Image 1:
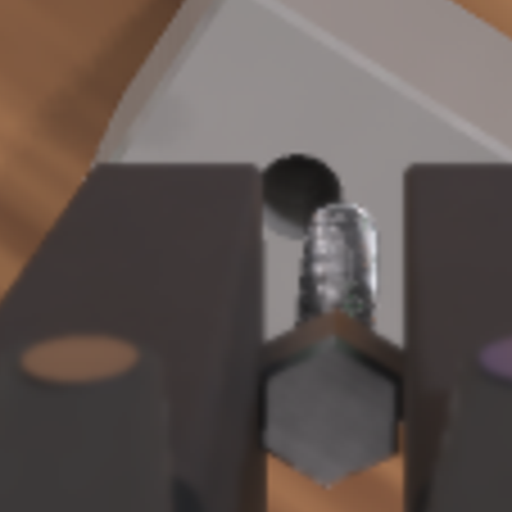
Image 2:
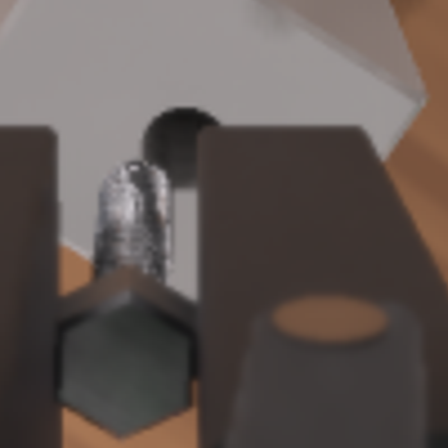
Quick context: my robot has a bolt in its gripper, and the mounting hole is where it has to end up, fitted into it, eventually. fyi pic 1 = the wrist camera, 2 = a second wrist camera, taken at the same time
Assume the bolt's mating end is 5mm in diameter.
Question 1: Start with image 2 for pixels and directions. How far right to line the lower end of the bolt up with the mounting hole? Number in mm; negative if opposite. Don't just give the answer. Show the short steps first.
Tip at (136, 193), mounting hole at (184, 149)
Gap along the axis ≈ 9.2 mm
Pushed straight in, it lands at (139, 152)
Its miss has a component of 45.5 px left
Scale that way ≈ 13.88 px/mm
Offset = 45.5 / 13.88 = 3.3 mm
Final answer: +3.3
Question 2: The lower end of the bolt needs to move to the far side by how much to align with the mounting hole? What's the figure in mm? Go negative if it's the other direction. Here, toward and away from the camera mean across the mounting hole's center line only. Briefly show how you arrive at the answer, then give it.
Image 2: tip at (136, 193), mounting hole at (184, 149)
Image 1: tip at (341, 236), mounting hole at (298, 197)
Let g be the gap along the axis, d the offset away from image 2's camera, and s the offset to the right in image 2
s ≈ -3.3 mm
In image 2 it looks 2.9 mm out along the axis: 0.3 g + 0.95 d + 0.03 s = 2.9
In image 1 it looks 2.2 mm out along the axis: 0.31 g - 0.95 d + 0.1 s = 2.2
Solving: g = 9.1 mm, d = 0.3 mm
Final answer: -0.3
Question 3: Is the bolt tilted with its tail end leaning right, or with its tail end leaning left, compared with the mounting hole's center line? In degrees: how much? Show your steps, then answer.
Tip at (136, 193)
20 mm back along its center line: (129, 301)
If it were straight, that would be at (129, 301)
The difference has a component of 0.0 px right
At about 16.99 px/mm, that's 0.0 / 16.99 = 0.0 mm
Its tail end leans asin(0.0 / 20) = 0° that way
Final answer: 0°
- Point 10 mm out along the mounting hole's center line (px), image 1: (292, 243)
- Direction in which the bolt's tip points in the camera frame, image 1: [0.00, -0.24, 0.97]
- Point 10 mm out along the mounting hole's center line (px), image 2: (185, 193)
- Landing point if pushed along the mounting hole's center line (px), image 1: (344, 194)
